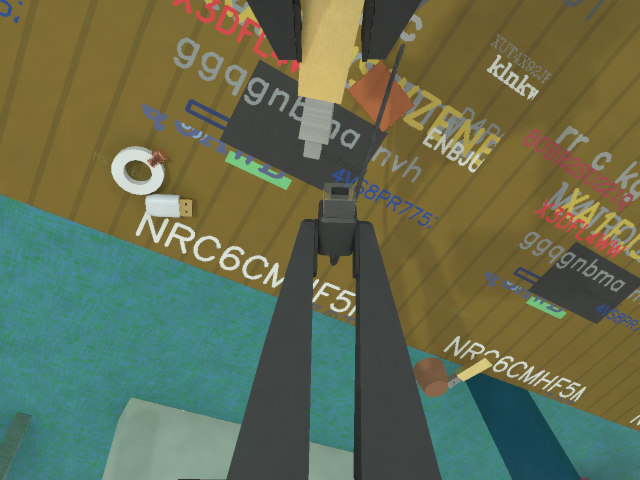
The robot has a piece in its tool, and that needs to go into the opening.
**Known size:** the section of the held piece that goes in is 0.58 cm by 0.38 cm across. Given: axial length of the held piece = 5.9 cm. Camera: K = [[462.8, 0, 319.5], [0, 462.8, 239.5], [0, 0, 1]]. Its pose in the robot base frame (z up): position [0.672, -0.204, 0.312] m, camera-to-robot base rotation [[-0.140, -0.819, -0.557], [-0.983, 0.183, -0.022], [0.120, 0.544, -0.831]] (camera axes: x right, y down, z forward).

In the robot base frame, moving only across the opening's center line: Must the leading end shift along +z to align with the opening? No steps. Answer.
yes
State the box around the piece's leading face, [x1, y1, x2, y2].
[303, 150, 320, 159]
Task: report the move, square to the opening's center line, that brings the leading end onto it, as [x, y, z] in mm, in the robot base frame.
[-2.6, -10.6, 3.4]
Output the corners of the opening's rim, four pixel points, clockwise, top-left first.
[331, 186], [348, 187], [348, 195], [331, 194]
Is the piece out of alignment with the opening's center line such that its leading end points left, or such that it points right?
left
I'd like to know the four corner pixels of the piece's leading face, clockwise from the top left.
[304, 150], [320, 153], [319, 159], [303, 156]
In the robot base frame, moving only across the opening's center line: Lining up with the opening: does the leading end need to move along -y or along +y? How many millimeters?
10.6 mm -y
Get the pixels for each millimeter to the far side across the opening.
1.7
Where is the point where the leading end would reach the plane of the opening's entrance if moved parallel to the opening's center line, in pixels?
[310, 185]
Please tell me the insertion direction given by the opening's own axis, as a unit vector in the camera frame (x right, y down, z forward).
[-0.05, 0.68, 0.73]
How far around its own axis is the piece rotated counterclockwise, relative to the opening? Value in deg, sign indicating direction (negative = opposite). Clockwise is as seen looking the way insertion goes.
-9
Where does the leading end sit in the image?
[311, 155]
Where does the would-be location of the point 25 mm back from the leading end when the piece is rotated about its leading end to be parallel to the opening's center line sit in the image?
[315, 91]
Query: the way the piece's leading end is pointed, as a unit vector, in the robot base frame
[-0.94, 0.24, -0.25]
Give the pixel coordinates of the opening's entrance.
[340, 190]
